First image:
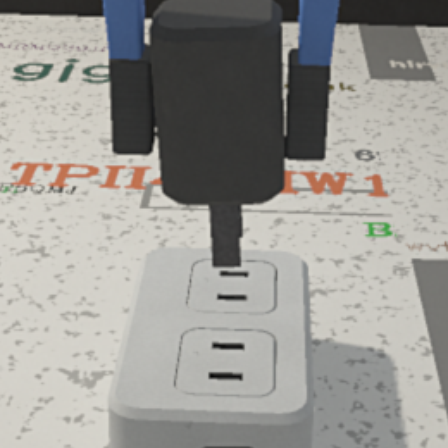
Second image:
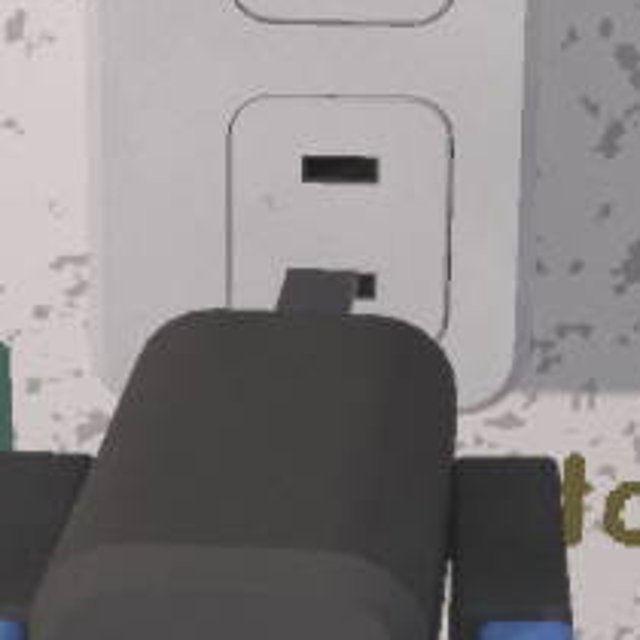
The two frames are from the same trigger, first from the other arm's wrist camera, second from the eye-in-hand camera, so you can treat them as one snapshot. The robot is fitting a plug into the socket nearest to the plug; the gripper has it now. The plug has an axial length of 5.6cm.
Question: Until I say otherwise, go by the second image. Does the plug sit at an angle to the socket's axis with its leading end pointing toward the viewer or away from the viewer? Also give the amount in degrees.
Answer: 4° toward
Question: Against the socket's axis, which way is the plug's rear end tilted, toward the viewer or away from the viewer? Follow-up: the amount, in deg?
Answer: 4° away
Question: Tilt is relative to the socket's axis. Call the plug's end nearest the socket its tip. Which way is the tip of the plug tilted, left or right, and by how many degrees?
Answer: Right, 3 degrees
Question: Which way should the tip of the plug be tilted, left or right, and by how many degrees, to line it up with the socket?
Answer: Left, 3 degrees
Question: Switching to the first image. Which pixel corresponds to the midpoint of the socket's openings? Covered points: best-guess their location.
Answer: [226, 360]
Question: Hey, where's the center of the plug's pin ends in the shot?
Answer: [228, 251]
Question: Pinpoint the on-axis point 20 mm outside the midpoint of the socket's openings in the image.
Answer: [228, 286]
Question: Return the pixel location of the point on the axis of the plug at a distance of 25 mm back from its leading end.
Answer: [223, 151]
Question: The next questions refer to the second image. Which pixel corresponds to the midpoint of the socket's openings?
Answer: [339, 228]
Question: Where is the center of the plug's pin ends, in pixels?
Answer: [322, 339]
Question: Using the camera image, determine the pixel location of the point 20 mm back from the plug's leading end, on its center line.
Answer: [294, 449]
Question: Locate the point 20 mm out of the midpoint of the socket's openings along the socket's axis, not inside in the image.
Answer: [329, 302]
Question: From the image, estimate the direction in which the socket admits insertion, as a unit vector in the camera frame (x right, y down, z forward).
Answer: [-0.06, -0.23, 0.97]
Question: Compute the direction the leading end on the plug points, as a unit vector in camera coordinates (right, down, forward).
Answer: [0.00, -0.29, 0.96]
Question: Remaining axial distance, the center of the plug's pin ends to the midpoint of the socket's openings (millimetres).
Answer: 28.7 mm
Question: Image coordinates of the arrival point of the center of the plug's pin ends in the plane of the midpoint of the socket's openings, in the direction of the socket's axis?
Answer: [338, 228]
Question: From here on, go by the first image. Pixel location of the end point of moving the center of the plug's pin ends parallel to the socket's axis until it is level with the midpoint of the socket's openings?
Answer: [226, 360]
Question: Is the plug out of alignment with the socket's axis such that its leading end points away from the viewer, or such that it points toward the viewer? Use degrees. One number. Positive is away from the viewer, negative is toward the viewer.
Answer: 3
